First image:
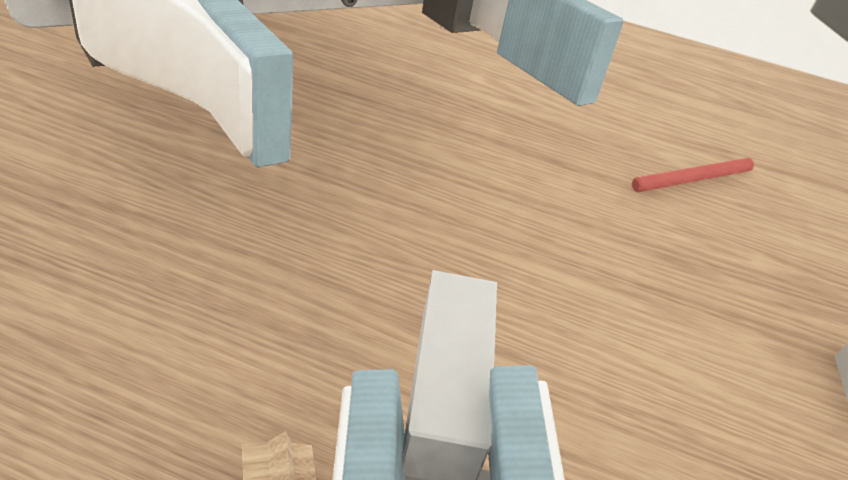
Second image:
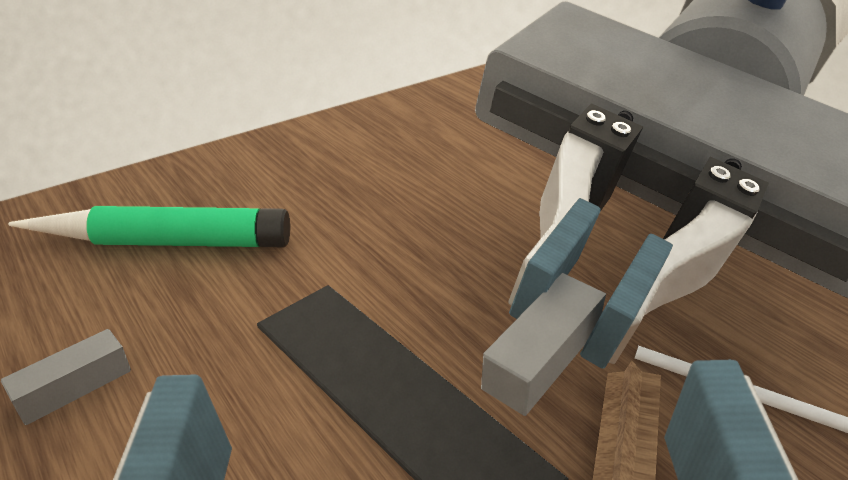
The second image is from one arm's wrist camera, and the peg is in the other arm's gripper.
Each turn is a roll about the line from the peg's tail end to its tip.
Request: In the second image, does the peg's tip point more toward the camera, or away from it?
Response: Toward
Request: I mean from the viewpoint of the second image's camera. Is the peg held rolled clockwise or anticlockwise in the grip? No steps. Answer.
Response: Anticlockwise
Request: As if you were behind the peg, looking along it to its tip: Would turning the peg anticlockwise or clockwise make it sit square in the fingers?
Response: Anticlockwise
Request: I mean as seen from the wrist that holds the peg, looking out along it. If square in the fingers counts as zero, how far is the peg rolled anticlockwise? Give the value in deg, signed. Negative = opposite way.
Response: -11
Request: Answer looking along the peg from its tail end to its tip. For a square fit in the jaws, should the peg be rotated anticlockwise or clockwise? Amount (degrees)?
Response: 11° anticlockwise
